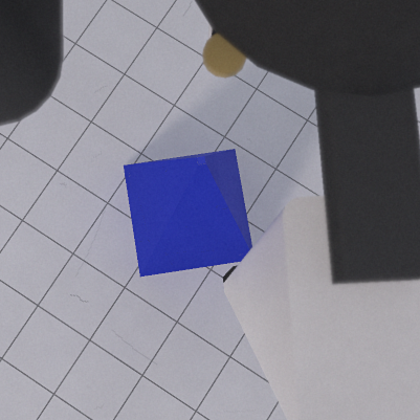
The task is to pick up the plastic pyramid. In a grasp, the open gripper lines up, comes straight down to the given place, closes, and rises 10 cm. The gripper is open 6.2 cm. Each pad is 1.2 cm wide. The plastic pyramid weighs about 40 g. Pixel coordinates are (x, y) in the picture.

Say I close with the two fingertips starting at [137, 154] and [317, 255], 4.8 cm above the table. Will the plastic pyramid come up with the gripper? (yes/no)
yes
